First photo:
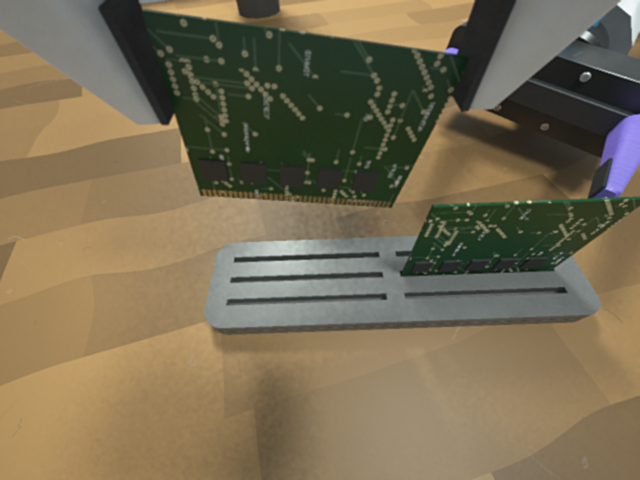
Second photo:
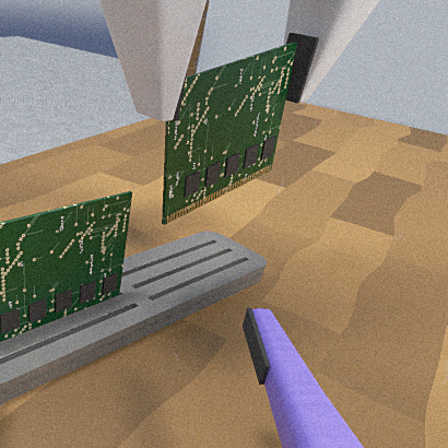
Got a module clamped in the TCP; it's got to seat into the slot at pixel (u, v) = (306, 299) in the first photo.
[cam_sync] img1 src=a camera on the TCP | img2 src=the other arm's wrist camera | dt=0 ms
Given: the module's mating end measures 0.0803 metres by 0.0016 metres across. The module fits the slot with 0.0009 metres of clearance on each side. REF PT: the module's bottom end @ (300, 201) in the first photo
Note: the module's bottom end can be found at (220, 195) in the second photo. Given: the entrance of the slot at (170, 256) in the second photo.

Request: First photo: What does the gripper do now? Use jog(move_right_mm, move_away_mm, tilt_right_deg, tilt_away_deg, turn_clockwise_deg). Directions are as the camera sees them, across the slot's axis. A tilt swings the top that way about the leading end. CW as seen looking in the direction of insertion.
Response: jog(-3.5, -24.0, -9, 2, 1)

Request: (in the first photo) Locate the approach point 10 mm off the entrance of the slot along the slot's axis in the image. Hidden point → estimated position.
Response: (305, 291)

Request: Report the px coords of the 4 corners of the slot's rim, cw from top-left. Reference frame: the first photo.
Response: (227, 299), (385, 293), (386, 299), (226, 305)

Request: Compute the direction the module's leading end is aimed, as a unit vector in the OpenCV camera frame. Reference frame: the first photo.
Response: [-0.13, 0.56, 0.82]

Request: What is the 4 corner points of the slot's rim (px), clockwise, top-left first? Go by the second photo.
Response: (116, 274), (213, 239), (217, 241), (120, 277)

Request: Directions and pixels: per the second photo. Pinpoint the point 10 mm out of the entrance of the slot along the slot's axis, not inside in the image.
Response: (173, 241)

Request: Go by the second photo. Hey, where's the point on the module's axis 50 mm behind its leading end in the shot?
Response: (234, 87)

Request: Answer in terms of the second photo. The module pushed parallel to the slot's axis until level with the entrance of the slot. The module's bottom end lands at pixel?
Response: (200, 276)

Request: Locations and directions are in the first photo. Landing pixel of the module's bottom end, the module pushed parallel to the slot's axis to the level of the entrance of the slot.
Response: (307, 258)
